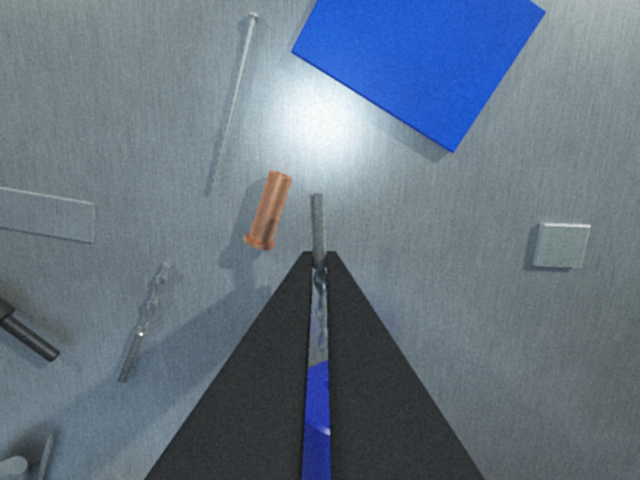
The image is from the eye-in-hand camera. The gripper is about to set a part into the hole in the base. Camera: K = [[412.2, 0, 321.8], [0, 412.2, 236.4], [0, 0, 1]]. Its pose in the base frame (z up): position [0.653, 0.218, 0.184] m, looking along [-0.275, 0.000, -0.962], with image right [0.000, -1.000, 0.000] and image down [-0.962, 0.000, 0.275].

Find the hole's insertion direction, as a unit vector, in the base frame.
[-1.00, 0.00, 0.00]
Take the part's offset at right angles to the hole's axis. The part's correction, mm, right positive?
2.9 mm
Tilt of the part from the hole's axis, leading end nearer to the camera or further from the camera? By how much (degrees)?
0 degrees
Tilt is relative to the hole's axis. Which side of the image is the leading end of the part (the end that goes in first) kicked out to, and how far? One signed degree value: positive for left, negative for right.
-2°
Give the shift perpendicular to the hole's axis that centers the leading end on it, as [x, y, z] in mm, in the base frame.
[0.0, -2.9, 0.0]
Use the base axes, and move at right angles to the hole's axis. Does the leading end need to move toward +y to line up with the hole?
no
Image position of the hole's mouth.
[330, 383]
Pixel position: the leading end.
[323, 350]
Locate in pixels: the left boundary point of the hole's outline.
[323, 383]
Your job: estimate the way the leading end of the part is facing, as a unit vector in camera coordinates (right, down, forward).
[0.04, 0.96, 0.28]
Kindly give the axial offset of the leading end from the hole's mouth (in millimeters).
16.3 mm
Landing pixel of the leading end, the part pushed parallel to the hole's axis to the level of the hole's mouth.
[323, 383]
